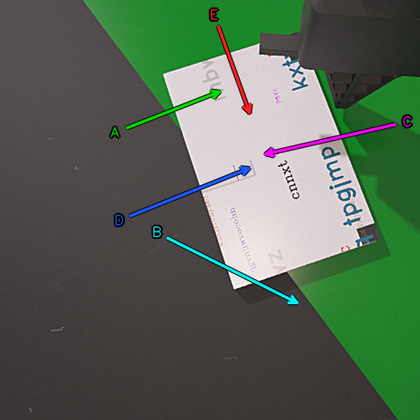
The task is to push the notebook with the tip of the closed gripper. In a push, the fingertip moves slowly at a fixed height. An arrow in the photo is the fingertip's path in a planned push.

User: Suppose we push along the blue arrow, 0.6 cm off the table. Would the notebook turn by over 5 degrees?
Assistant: No.
